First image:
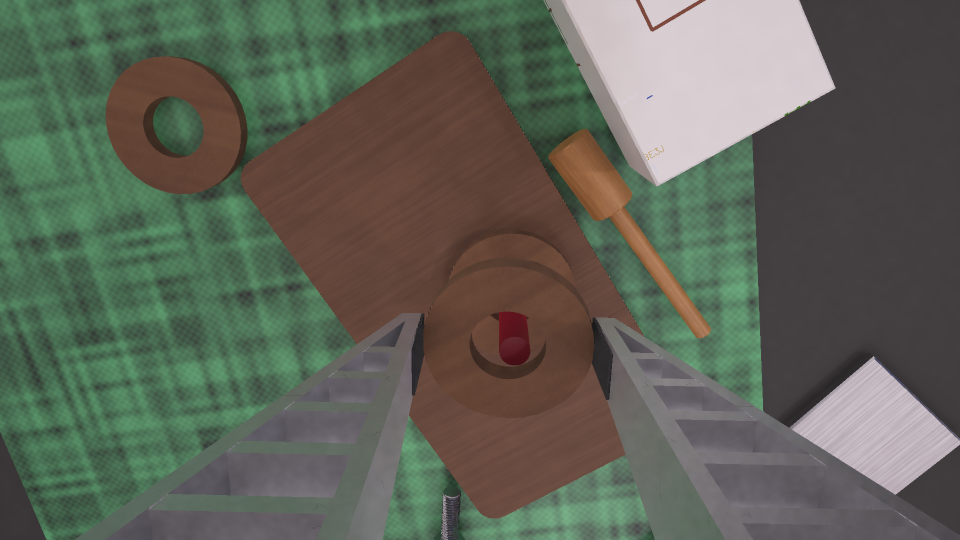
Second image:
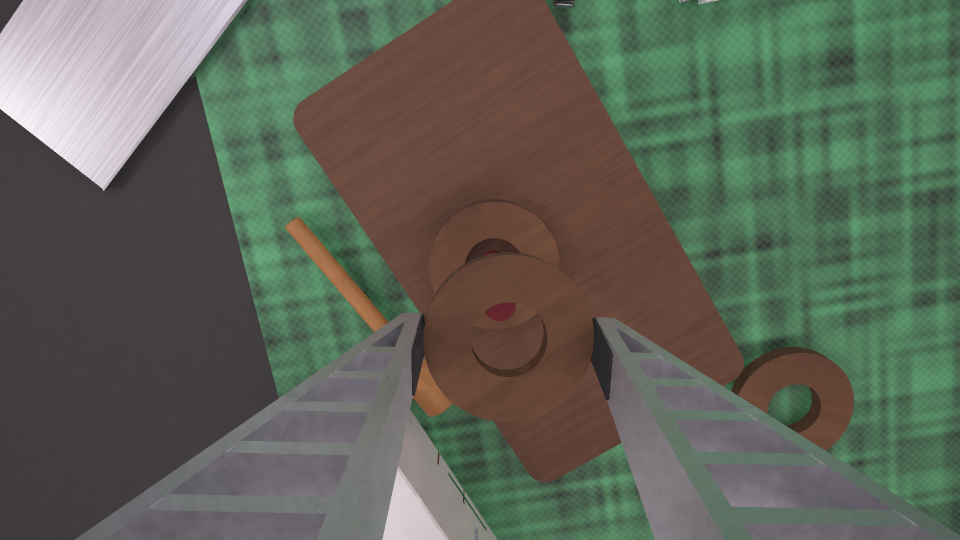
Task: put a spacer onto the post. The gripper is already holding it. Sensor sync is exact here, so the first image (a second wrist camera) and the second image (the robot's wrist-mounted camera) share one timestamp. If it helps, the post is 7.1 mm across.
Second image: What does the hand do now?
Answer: Swing the spacer's rear end 4° left and 5° away from the camera, pivoting on its leading end. Shift the spacer 5.6 mm towards the camera. Then push it straight on.
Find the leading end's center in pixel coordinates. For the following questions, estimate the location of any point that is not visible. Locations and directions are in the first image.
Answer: (508, 334)
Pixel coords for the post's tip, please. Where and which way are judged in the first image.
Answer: (514, 351)
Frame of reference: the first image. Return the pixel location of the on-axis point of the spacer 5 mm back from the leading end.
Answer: (507, 345)
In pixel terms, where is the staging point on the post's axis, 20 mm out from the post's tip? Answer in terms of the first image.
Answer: (517, 392)
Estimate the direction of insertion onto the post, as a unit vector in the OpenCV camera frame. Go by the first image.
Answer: [0.02, -0.30, 0.95]
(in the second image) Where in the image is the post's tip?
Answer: (499, 306)
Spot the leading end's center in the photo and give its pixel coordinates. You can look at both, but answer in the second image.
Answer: (506, 333)
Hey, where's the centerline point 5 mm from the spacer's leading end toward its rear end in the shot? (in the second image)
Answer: (509, 339)
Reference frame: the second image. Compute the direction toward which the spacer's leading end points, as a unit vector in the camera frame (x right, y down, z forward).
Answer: [-0.07, -0.15, 0.99]
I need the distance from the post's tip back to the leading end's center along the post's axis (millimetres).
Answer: 3.2
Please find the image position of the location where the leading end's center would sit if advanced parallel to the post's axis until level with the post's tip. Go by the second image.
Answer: (506, 329)
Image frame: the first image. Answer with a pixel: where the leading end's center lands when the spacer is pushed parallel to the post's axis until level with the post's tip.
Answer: (508, 328)
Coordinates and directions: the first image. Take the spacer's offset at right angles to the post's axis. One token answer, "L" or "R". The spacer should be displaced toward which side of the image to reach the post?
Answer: R
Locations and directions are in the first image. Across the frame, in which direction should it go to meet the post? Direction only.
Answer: right
